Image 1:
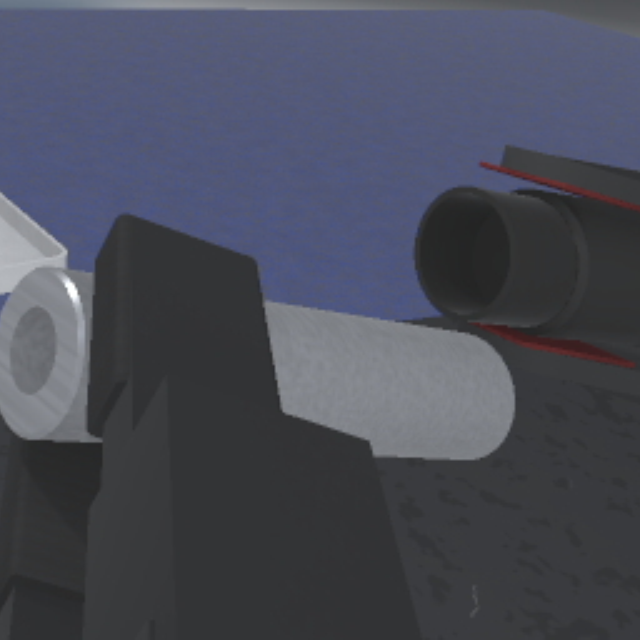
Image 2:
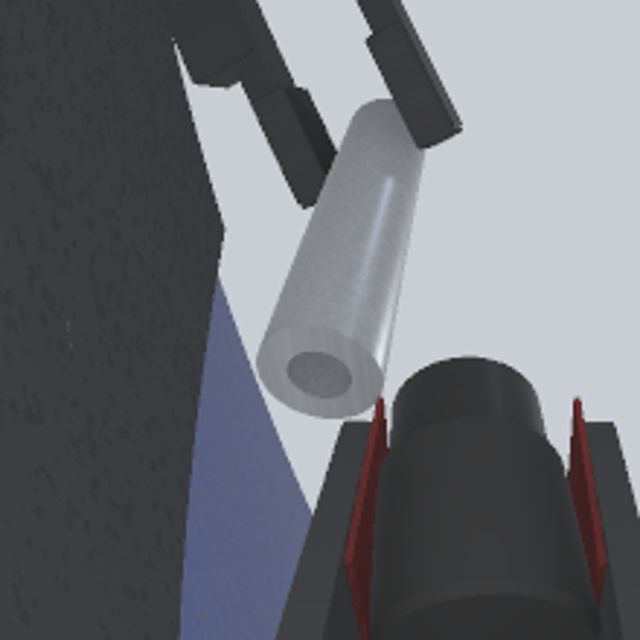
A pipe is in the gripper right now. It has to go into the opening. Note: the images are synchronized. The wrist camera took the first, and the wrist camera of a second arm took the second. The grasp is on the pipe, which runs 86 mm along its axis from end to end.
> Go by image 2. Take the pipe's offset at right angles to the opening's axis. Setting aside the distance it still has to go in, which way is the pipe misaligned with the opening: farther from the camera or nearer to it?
Nearer
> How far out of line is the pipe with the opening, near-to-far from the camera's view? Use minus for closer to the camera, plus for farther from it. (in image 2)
-5 mm
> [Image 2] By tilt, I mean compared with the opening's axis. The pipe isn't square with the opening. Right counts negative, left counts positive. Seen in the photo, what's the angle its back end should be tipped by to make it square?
4.0°
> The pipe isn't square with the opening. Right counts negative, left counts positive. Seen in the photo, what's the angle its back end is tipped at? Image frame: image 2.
-4.0°
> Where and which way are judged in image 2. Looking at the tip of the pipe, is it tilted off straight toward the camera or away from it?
Away
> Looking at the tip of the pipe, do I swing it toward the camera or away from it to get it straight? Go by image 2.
Toward
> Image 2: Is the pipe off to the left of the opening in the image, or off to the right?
It's off to the left.
